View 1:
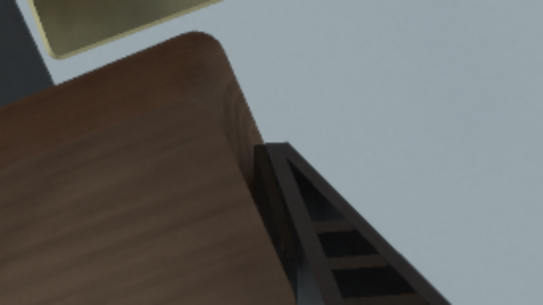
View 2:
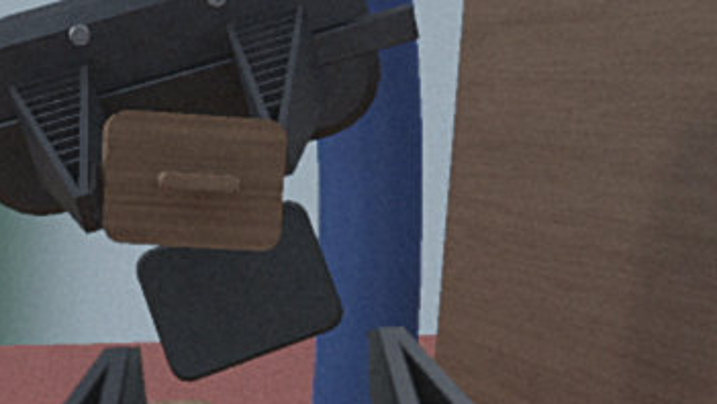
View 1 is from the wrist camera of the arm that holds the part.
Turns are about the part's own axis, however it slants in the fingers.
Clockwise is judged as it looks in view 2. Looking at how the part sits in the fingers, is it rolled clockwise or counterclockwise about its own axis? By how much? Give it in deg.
clockwise, 20 deg

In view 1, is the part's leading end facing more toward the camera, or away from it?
away
